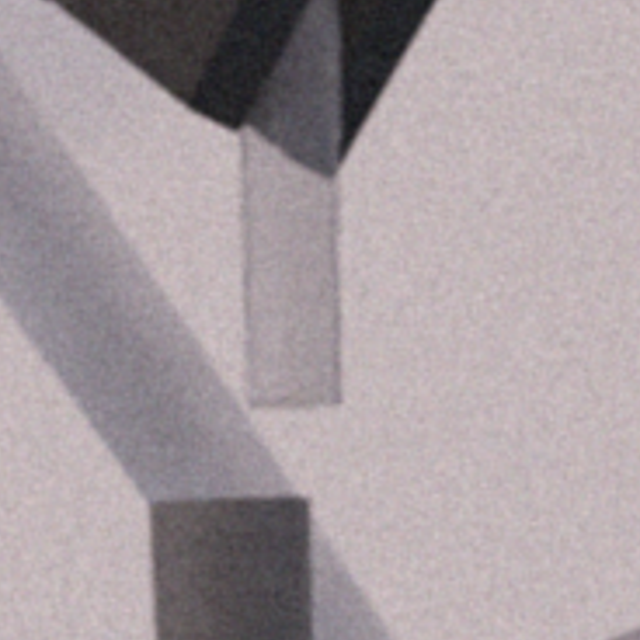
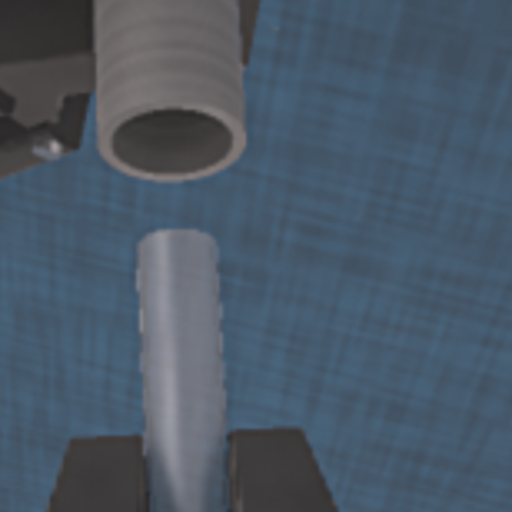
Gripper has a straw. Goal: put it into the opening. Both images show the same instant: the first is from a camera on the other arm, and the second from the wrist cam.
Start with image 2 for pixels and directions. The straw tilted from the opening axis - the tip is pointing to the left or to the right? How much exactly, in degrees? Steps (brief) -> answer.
Tip at (177, 247)
30 mm back along its center line: (189, 501)
If it were straight, that would be at (187, 500)
The difference has a component of 1.9 px to the right
At about 9.17 px/mm, that's 1.9 / 9.17 = 0.2 mm
Its tail end leans asin(0.2 / 30) = 0° that way
Answer: 0°

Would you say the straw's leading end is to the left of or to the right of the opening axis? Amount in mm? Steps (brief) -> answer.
Tip at (177, 247), opening at (172, 143)
Gap along the axis ≈ 8.6 mm
Pushed straight in, it lands at (174, 179)
Its miss has a component of 0.5 px to the right
Scale that way ≈ 8.82 px/mm
Offset = 0.5 / 8.82 = 0.1 mm
Answer: right, 0.1 mm

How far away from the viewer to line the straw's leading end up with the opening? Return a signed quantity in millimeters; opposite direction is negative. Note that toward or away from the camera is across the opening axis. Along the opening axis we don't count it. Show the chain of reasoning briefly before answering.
Image 2: tip at (177, 247), opening at (172, 143)
Image 1: tip at (293, 403), opening at (229, 500)
Let g be the gap along the axis, d the offset away from image 2's camera, and s the offset to the right in image 2
s ≈ 0.1 mm
In image 2 it looks 11.4 mm out along the axis: 0.86 g + 0.51 d = 11.4
In image 1 it looks 6.5 mm across the axis (right is positive): 0.83 d + 0.56 s = 6.5
Solving: g = 8.7 mm, d = 7.8 mm
Answer: -7.8
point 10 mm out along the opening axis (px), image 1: (225, 396)
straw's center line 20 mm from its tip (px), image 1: (289, 177)
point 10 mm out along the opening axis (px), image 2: (175, 226)
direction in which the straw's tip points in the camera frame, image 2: [-0.05, -0.97, 0.22]
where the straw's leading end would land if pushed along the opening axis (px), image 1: (296, 496)

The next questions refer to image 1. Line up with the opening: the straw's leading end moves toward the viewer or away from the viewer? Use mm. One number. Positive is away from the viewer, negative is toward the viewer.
4.1

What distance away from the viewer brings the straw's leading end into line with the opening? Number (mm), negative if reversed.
4.1

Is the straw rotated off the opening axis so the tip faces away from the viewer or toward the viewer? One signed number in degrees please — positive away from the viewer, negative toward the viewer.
0
